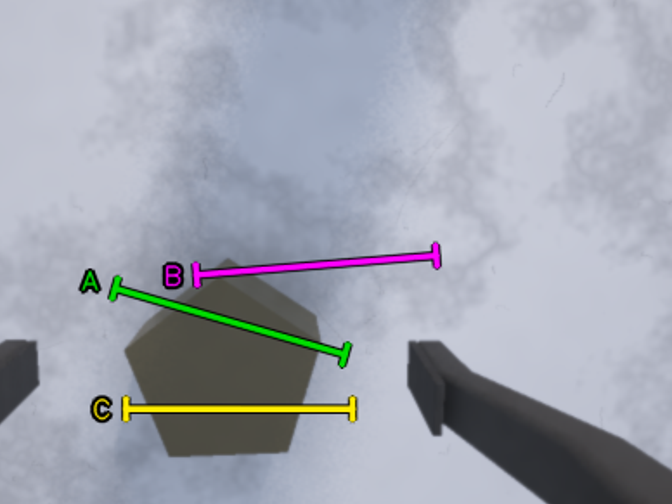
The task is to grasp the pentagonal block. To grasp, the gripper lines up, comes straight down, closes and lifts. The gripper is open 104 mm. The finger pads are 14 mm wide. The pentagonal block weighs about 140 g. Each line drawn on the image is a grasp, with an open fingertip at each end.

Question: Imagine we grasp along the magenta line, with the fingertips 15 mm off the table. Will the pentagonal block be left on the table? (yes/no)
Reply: yes
